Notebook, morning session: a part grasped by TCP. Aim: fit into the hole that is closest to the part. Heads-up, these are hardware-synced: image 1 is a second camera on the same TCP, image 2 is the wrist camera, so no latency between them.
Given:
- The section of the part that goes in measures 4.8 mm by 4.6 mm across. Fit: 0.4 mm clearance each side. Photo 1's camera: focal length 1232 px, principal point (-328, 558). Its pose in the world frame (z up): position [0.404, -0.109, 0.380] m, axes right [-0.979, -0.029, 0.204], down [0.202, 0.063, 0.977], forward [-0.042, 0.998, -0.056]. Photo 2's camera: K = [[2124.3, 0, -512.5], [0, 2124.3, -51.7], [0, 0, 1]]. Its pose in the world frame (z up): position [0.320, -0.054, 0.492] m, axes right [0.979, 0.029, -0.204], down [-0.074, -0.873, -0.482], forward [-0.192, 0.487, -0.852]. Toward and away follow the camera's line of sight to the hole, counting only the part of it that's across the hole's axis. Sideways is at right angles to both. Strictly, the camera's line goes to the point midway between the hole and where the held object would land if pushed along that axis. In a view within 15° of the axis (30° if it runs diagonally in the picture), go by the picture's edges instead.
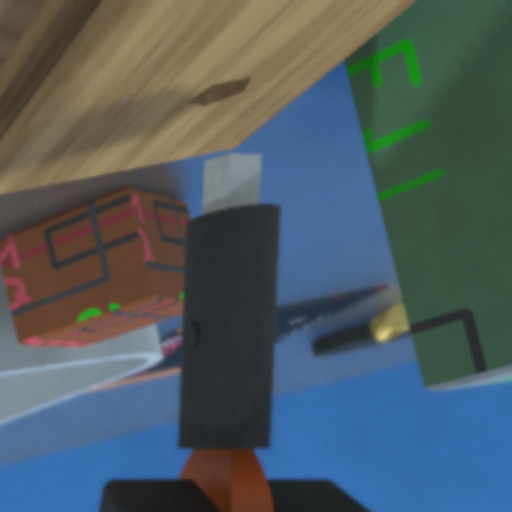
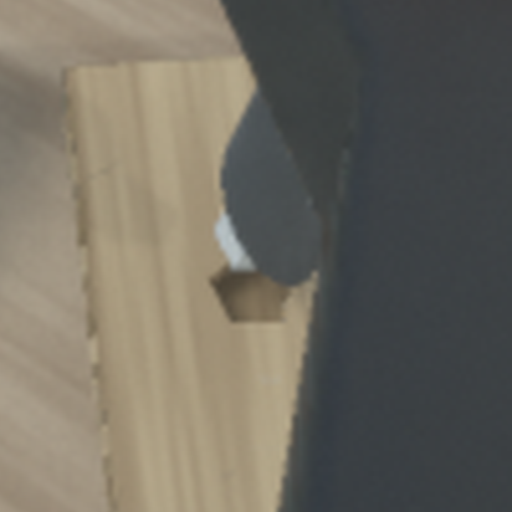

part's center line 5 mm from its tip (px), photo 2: (271, 205)
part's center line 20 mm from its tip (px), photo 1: (225, 378)
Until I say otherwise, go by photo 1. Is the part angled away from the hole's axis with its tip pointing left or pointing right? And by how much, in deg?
14 degrees right
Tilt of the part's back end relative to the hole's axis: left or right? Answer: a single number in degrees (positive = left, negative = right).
14
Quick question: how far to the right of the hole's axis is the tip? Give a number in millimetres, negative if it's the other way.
-0.1
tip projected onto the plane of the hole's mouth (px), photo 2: (241, 274)
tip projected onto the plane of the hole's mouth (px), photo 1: (219, 96)
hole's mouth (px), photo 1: (219, 92)
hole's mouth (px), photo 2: (251, 289)
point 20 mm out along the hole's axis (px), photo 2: (284, 178)
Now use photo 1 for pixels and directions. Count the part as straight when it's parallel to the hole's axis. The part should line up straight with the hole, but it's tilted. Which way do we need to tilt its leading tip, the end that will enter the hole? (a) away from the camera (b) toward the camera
a
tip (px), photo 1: (234, 158)
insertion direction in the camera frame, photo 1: [-0.20, -0.98, 0.06]
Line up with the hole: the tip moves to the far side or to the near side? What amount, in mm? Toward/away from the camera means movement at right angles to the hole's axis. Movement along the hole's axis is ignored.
1.2 mm to the near side
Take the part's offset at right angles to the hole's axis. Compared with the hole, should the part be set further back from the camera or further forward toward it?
Further forward
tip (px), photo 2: (250, 243)
